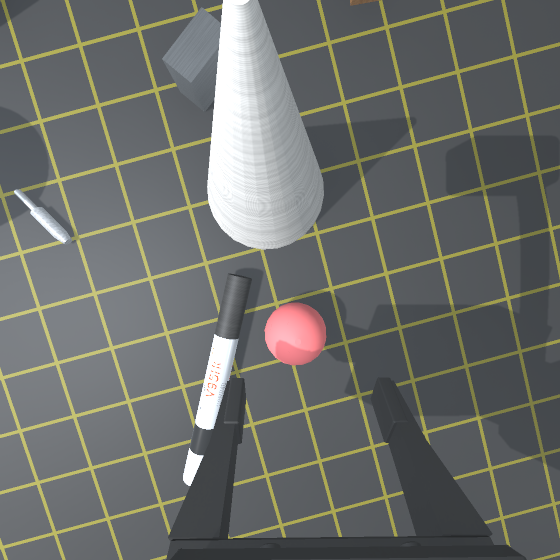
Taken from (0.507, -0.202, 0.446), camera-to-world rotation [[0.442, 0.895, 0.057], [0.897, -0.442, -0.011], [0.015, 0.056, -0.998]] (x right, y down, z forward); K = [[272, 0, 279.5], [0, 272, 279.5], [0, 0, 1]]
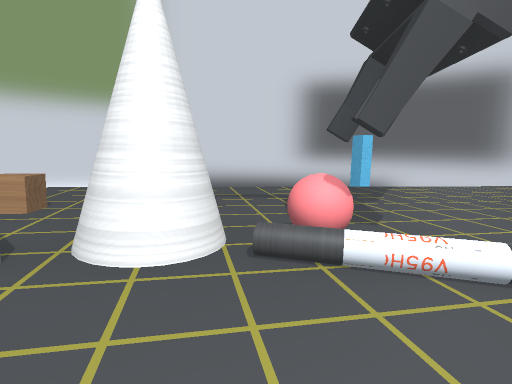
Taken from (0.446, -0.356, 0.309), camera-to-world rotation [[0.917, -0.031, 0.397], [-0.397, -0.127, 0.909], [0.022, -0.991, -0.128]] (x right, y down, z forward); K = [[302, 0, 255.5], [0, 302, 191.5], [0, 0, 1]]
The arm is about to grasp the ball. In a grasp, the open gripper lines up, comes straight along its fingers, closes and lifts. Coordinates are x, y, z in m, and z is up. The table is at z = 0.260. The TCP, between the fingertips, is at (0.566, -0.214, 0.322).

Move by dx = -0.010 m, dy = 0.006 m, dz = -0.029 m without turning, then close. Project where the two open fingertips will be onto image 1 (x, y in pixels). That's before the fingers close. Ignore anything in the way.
(253, 345) and (357, 345)

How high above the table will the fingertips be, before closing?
0.033 m

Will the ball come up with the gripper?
No
